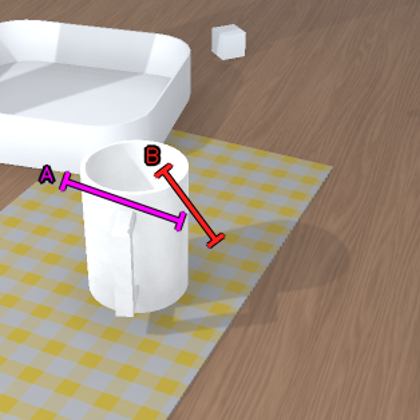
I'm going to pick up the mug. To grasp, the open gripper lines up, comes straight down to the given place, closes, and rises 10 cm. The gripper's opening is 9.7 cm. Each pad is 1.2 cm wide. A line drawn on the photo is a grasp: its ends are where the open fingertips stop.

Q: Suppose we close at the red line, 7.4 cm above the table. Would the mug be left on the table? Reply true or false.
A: true
